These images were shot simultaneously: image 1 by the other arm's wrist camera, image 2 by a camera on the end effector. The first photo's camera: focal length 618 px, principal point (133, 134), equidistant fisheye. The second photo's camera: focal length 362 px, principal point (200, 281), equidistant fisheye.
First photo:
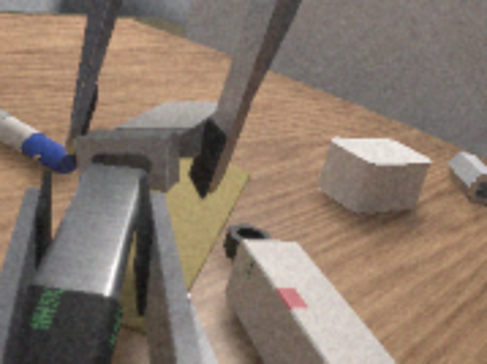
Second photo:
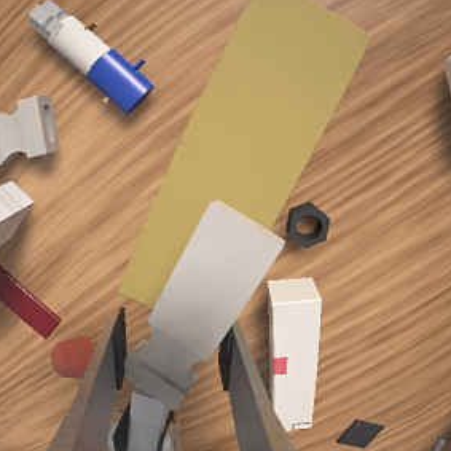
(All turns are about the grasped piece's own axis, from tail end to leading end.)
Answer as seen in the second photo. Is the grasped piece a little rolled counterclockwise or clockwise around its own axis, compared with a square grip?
clockwise
